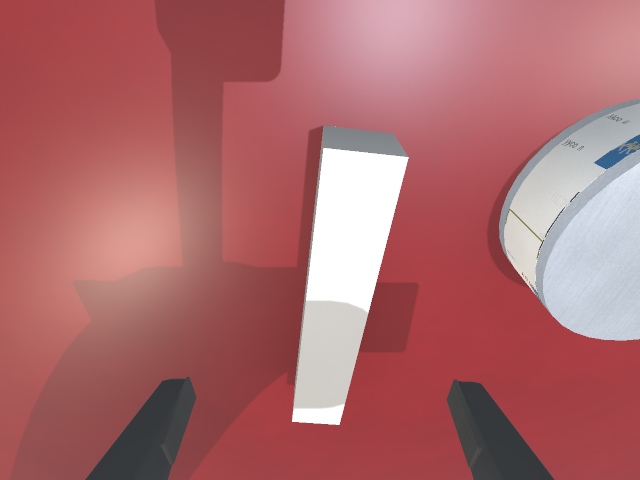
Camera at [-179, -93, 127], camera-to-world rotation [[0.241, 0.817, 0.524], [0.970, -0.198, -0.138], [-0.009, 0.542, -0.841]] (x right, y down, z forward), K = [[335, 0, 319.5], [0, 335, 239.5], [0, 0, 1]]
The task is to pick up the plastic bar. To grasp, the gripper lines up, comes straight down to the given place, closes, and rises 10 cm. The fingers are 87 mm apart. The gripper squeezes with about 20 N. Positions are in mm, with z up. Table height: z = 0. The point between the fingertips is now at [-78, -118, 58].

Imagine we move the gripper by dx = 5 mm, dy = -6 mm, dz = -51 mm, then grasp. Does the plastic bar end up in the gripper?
Yes

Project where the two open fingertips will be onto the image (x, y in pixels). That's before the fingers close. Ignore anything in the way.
[222, 296] and [404, 298]

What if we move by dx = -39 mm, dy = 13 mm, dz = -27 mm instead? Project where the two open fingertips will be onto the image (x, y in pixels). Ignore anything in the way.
[203, 241] and [458, 243]

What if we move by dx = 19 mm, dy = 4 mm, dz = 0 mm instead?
[227, 416] and [463, 418]

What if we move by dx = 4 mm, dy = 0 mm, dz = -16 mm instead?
[211, 355] and [436, 357]

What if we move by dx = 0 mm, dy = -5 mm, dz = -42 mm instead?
[214, 302] and [408, 304]
